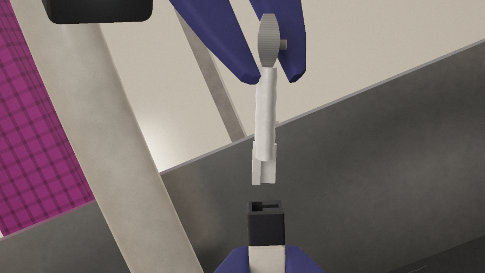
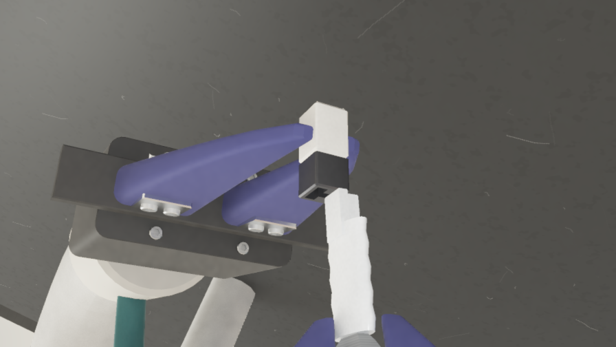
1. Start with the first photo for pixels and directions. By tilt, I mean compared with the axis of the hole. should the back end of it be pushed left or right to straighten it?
left
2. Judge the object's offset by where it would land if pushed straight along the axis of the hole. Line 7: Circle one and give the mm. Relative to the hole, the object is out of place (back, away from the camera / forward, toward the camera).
Back, away from the camera, 10 mm
